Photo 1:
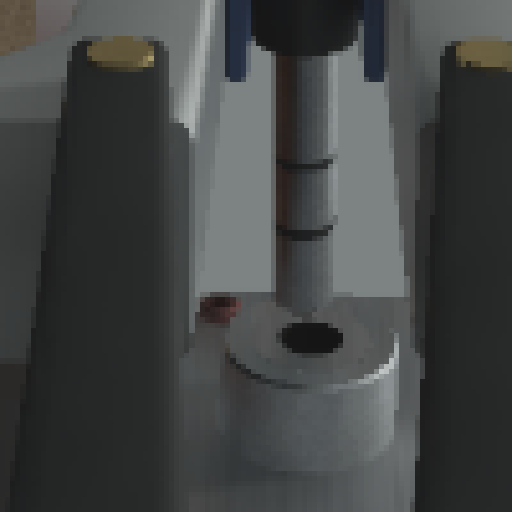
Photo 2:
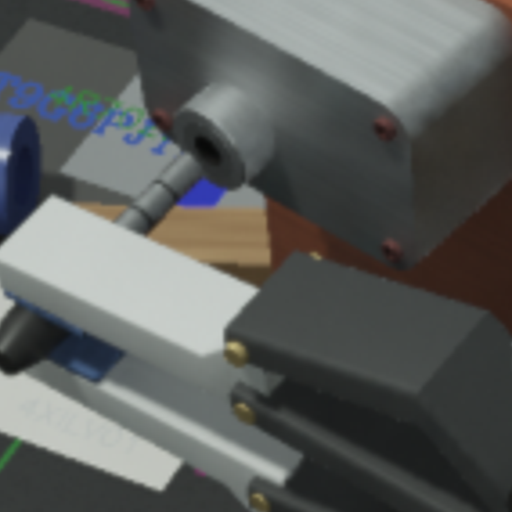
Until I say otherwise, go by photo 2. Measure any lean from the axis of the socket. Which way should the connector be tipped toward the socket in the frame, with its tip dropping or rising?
dropping
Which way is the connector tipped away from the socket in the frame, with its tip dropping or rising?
rising
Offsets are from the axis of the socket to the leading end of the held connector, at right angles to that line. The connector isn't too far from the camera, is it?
Yes, it is.
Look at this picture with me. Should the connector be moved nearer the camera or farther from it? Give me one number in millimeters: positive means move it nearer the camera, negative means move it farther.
+1 mm
